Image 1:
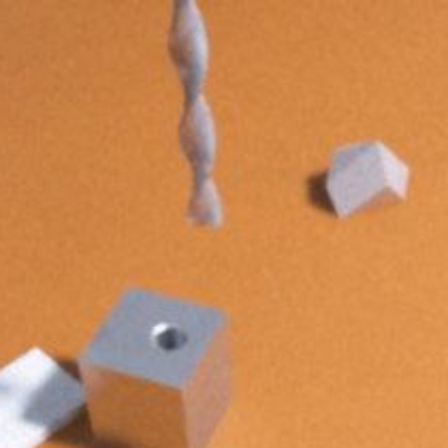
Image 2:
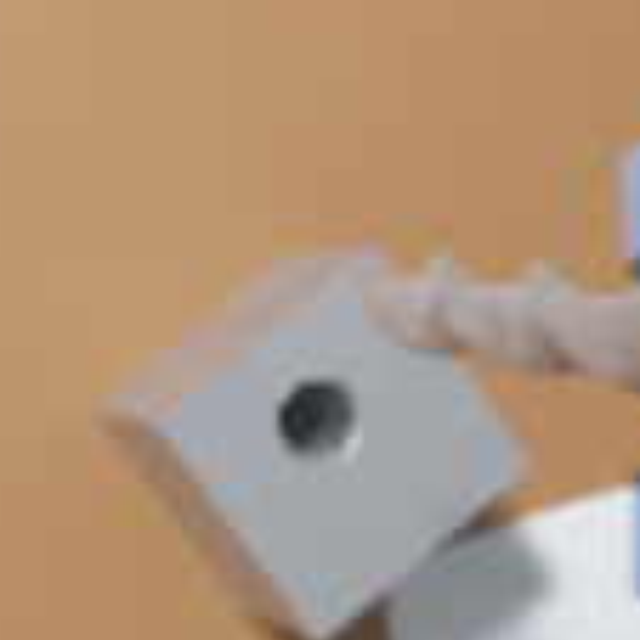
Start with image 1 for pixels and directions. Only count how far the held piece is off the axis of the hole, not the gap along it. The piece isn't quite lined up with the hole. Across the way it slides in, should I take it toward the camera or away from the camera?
away
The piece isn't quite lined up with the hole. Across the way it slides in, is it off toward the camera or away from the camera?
toward
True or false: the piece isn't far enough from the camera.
True
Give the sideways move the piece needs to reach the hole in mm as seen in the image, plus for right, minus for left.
-12 mm
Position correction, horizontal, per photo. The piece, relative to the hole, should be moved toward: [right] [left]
Left
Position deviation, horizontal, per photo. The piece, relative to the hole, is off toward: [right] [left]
Right
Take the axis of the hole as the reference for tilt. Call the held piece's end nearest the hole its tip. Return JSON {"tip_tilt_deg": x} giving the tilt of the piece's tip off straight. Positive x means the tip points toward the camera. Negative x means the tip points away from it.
{"tip_tilt_deg": 3}
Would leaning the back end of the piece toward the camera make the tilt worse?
No
